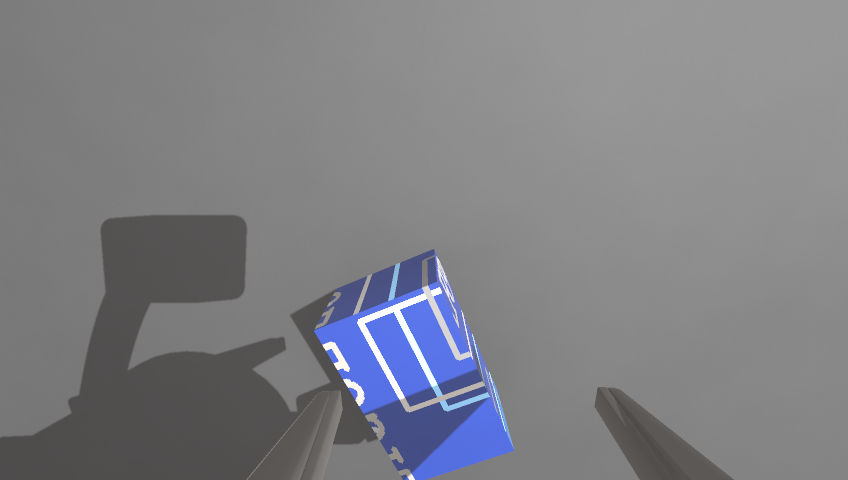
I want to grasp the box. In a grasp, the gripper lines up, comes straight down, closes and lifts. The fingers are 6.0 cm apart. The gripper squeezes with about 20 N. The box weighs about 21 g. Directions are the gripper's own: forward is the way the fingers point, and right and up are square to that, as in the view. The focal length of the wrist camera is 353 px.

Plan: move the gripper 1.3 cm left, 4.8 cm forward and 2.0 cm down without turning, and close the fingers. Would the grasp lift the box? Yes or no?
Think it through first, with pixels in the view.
Open fingertips: [339, 351] and [495, 349]
Their height above the table: 0.8 cm
Way in: clear.
The fingers overlap it by 2.2 cm from their tips.
Width at the pads: 4.5 cm
Once gripped, the pads press on it about 20° from head-on.
Weight: about 21 g
Center of mass: [420, 365], 0.2 cm horizontally from the middle of where it's gripped
The pads can hold that.
Answer: Yes

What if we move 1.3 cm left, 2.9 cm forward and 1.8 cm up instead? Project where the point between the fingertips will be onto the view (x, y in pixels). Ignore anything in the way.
[414, 279]
